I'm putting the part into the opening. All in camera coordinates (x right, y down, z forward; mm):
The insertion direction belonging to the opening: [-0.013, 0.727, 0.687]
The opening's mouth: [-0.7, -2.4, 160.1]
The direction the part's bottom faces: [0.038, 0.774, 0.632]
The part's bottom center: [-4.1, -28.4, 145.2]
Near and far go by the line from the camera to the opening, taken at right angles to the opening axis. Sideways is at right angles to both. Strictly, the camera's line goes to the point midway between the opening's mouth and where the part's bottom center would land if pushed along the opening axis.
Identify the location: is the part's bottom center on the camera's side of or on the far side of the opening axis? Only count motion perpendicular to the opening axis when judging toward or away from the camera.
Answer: far side
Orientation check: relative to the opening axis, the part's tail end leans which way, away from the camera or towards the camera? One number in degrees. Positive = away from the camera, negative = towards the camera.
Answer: +4
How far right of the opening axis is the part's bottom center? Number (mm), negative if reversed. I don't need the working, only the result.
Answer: -3.7
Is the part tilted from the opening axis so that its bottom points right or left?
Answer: right
